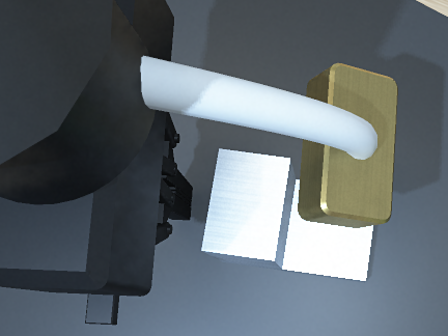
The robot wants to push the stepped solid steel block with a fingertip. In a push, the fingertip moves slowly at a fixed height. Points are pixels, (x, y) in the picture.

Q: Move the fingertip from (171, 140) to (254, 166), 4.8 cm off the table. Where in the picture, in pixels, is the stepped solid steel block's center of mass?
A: (270, 217)

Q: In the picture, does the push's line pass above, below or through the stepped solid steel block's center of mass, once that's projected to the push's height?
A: Above it

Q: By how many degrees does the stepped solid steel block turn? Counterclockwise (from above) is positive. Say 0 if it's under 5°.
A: -16
